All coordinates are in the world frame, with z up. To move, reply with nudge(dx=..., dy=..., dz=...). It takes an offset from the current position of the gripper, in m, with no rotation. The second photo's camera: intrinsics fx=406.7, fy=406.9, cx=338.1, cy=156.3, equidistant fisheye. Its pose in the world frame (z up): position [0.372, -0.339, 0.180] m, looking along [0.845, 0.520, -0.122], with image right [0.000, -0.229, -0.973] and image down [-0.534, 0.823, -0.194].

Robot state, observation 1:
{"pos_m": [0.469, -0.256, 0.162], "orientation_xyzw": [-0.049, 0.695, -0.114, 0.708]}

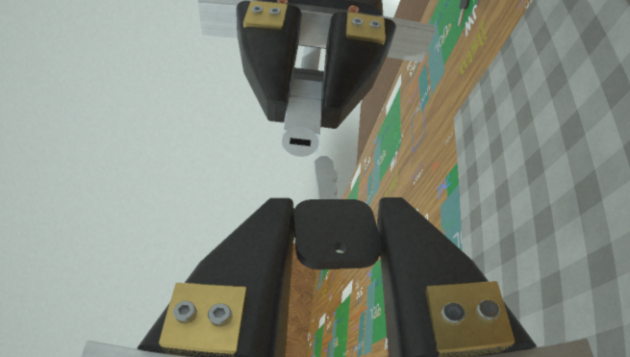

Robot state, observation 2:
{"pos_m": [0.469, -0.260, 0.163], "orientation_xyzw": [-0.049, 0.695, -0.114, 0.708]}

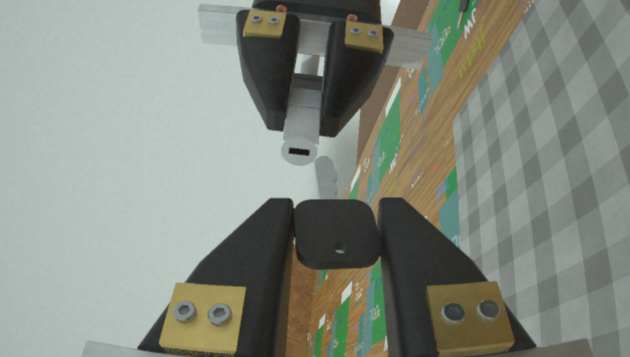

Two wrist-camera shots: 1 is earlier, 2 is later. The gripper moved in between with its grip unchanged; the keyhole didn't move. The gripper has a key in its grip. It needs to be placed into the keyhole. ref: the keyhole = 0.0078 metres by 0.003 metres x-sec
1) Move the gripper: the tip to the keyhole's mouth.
nudge(dx=0.002, dy=0.000, dz=0.009)

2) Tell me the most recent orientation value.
[-0.049, 0.695, -0.114, 0.708]

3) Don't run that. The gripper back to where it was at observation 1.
nudge(dx=0.000, dy=0.004, dz=-0.001)
